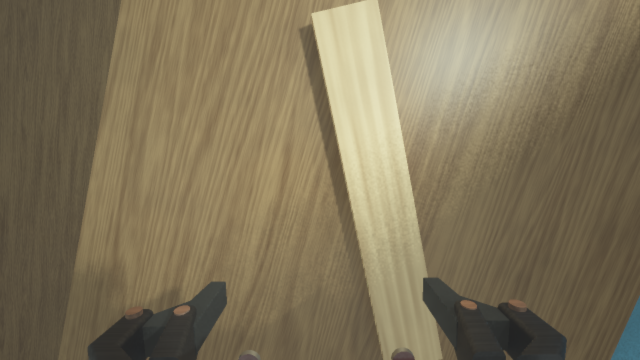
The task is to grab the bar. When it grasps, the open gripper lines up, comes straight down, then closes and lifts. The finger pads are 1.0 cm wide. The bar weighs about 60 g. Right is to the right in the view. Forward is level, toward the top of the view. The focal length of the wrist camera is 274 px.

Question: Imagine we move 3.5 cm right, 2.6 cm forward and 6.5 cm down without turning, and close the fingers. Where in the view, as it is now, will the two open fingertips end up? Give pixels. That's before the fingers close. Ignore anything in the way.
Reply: [315, 198] and [442, 196]

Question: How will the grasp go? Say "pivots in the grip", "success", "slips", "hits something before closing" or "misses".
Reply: success

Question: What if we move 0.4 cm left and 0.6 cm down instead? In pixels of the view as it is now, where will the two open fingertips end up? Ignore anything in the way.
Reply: [222, 285] and [408, 281]

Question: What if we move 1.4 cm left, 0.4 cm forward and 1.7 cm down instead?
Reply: [208, 264] and [378, 261]
